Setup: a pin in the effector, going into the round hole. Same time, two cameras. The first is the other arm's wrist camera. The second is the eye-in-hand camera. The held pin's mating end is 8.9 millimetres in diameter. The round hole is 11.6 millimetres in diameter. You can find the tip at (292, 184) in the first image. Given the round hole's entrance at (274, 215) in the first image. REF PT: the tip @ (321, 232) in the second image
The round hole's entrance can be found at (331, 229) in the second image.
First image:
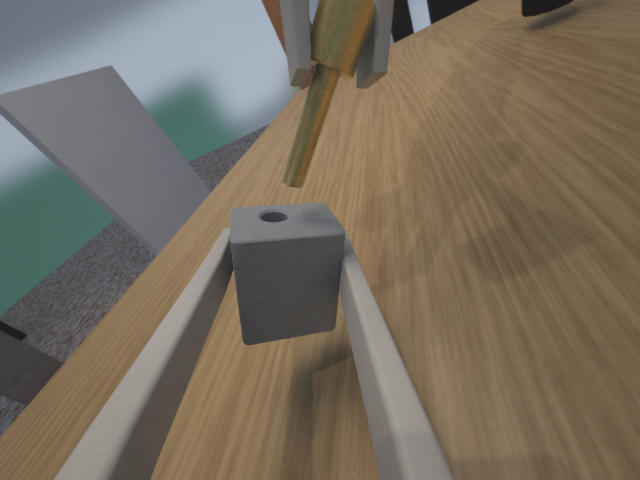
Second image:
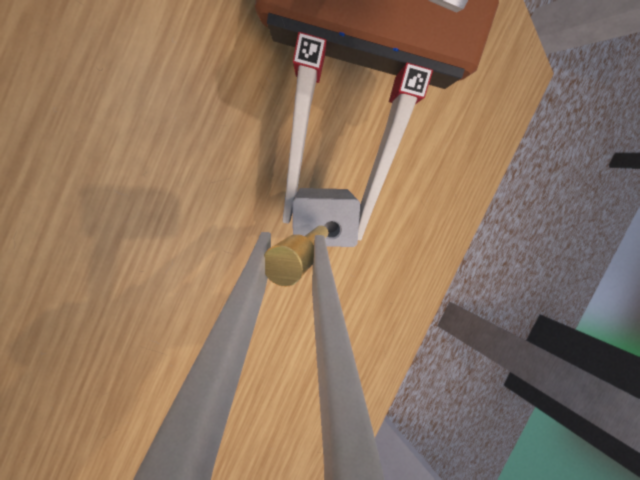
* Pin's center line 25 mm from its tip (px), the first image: (312, 120)
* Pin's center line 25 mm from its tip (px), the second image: (309, 243)
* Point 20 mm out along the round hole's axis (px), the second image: (333, 238)
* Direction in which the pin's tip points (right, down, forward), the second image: [0.27, -0.25, 0.93]
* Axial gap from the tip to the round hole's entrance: 14.3 mm
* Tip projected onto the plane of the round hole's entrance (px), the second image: (320, 226)
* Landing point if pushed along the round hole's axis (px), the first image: (292, 216)

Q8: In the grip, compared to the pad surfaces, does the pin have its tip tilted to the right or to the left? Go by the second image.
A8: Right

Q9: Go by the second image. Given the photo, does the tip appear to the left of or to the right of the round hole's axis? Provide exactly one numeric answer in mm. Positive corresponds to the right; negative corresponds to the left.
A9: -6.7

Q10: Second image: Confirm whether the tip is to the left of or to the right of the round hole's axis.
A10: Left

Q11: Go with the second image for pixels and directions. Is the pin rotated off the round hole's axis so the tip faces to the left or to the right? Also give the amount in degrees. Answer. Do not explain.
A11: 16° right

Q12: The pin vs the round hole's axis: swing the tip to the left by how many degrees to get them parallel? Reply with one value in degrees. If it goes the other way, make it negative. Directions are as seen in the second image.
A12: 16

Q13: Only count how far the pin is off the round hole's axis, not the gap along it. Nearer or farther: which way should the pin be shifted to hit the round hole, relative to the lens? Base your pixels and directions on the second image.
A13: Farther

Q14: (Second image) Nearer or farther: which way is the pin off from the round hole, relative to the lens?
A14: Nearer

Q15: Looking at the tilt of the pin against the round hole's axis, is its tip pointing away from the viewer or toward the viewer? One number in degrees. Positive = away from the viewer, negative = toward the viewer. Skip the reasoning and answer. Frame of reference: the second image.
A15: 5

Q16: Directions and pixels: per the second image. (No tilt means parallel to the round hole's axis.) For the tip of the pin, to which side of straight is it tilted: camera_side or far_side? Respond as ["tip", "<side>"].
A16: ["tip", "far_side"]
